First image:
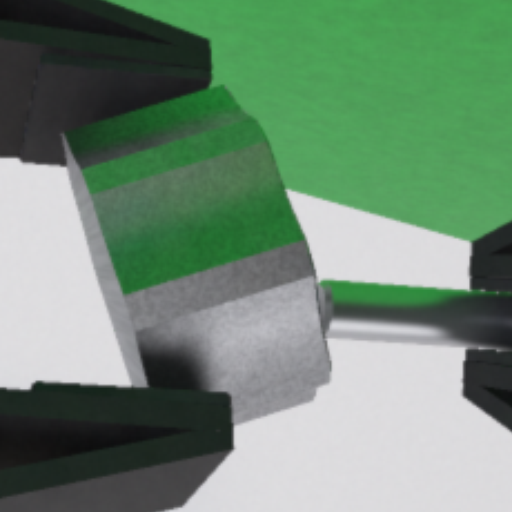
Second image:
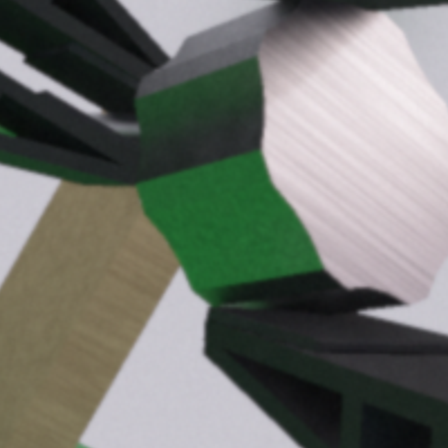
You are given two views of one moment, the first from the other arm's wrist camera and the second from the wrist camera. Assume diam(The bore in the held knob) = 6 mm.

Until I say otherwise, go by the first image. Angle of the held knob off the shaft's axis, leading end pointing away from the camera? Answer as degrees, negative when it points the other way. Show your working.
If it were straight, the held knob would be seen about 73° from end-on
It's seen about 78° from end-on
Its tail end leans 78 - 73 = 5° away from the camera, so its leading end points toward the camera
Answer: -5
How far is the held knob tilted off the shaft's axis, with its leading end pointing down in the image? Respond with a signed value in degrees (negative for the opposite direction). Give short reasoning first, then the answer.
Leading end at [268, 242]
10 mm back along its center line: [165, 274]
If it were straight, that would be at [162, 234]
The difference has a component of 39.8 px down in the image
At about 10.9 px/mm, that's 39.8 / 10.9 = 3.7 mm
Its tail end leans asin(3.7 / 10) = 22° that way, so its leading end points up in the image
Answer: -22
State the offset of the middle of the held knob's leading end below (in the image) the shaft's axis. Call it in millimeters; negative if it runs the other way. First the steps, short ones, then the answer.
Leading end at [268, 242], shaft at [317, 308]
Gap along the axis ≈ 6.4 mm
Pushed straight on, it lands at [334, 247]
Its miss has a component of 61.3 px up in the image
Scale that way ≈ 10.55 px/mm
Offset = 61.3 / 10.55 = 5.8 mm
Answer: -5.8
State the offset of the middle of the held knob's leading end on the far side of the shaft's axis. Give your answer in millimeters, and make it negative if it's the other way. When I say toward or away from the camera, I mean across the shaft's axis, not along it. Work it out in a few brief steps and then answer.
The first image: leading end at [268, 242], shaft at [317, 308]
The second image: leading end at [235, 175], shaft at [246, 142]
Let g be the gap along the axis, d the offset away from the first image's camera, and s the offset downward in the first image
s ≈ -5.8 mm
In the first image it looks 4.8 mm out along the axis: 0.94 g + 0.34 d + 0.01 s = 4.8
In the second image it looks -0.9 mm out along the axis: 0.59 g + 0.71 d + 0.38 s = -0.9
Solving: g = 6.4 mm, d = -3.5 mm
Answer: -3.5
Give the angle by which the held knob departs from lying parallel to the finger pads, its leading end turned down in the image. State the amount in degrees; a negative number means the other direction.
-17
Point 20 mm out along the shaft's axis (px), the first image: [112, 293]
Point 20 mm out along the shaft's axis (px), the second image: [379, 151]
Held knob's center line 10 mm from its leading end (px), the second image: [317, 154]
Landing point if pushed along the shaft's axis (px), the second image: [199, 171]
